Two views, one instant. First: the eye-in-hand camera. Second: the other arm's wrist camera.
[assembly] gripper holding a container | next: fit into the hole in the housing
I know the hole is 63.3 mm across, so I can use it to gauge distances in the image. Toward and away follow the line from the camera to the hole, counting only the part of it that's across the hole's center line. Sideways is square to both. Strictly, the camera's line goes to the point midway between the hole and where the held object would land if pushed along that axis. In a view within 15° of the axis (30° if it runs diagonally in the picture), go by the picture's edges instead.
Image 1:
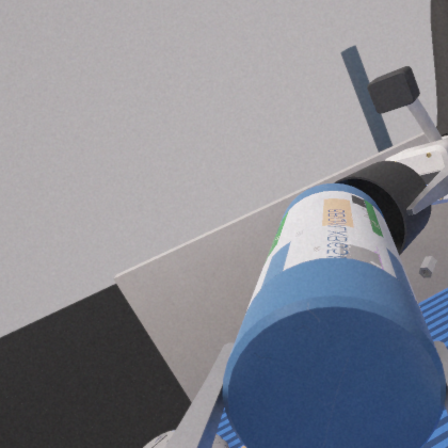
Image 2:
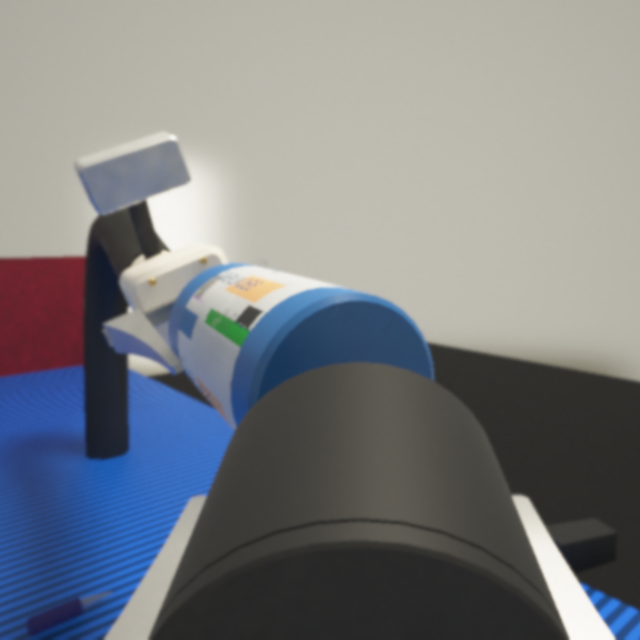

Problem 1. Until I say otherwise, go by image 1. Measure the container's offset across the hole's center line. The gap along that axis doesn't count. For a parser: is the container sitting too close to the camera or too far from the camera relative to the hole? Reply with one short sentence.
It is too close to the camera.
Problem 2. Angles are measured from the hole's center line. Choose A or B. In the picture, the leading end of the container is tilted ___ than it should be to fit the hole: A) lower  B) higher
B
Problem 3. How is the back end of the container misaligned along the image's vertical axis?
Tilted down
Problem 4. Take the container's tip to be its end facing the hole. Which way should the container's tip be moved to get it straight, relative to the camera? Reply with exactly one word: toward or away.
toward
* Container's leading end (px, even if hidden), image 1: (333, 233)
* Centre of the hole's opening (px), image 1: (359, 224)
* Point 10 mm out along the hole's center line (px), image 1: (352, 229)
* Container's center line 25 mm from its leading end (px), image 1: (333, 250)
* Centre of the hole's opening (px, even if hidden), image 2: (359, 491)
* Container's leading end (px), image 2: (351, 397)
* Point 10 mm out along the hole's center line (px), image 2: (359, 467)
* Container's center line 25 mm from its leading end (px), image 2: (317, 377)
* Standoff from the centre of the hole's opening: 36.0 mm
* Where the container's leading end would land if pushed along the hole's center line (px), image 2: (349, 468)
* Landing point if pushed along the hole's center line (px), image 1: (359, 215)
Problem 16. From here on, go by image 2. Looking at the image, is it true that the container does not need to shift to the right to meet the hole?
No
